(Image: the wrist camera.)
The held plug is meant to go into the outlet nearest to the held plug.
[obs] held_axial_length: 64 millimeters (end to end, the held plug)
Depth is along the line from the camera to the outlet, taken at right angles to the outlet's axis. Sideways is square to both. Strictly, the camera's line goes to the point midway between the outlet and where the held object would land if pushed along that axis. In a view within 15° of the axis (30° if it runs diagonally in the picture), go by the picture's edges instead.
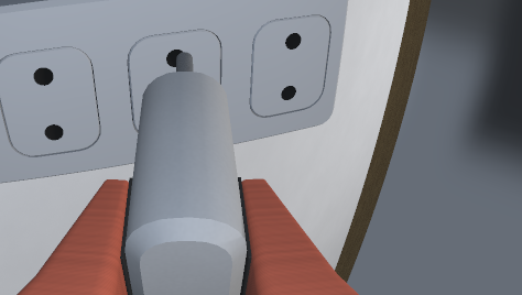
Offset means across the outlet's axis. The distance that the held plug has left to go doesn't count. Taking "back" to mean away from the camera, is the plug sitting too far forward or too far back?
too far forward

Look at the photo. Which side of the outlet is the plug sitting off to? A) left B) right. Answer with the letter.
B

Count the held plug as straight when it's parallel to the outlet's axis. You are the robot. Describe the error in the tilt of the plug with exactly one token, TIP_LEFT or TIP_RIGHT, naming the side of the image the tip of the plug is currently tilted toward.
TIP_RIGHT

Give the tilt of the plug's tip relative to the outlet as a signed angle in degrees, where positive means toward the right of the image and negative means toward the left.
+16°

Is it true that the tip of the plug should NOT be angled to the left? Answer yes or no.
no
